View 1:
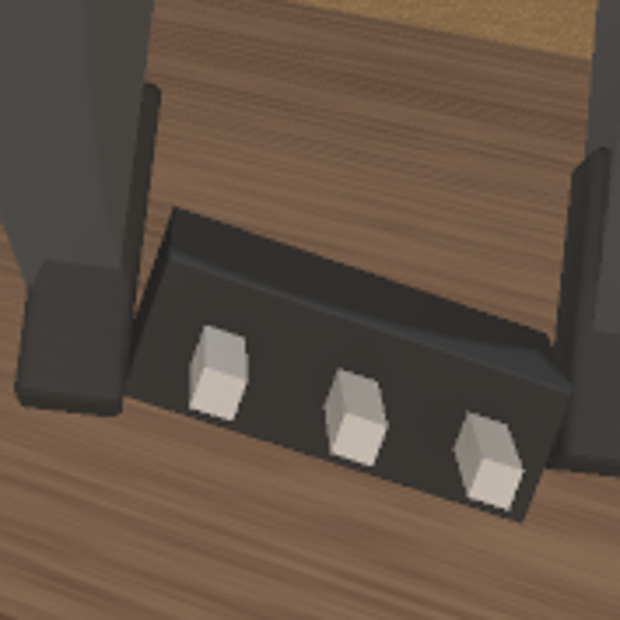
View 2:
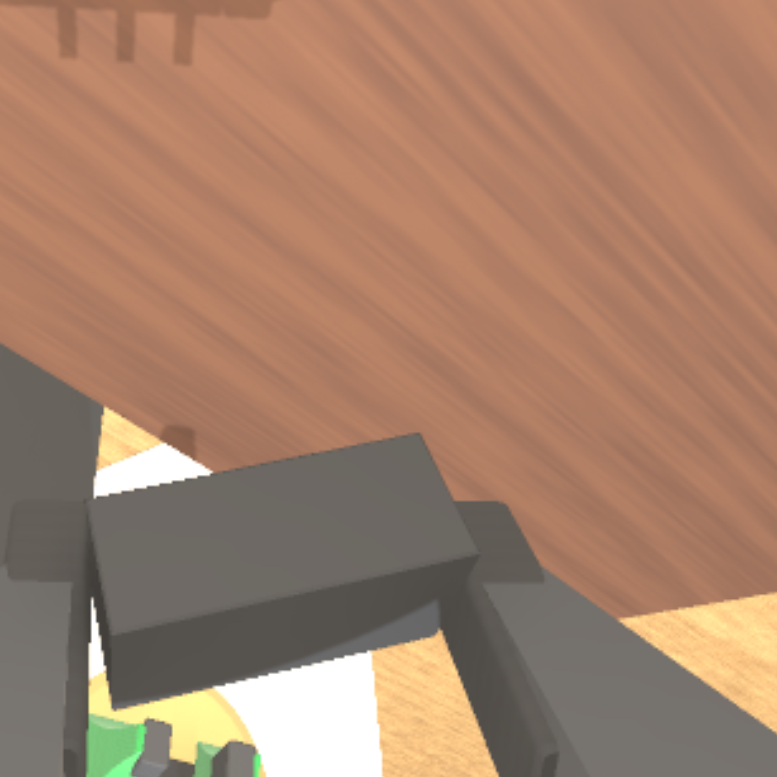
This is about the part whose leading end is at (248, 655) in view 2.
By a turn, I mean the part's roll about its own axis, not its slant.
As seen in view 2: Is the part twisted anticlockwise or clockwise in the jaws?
Anticlockwise

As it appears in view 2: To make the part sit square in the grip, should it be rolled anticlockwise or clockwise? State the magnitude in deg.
Clockwise, 11.6°

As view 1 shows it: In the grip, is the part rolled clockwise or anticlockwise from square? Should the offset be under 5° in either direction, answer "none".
Clockwise
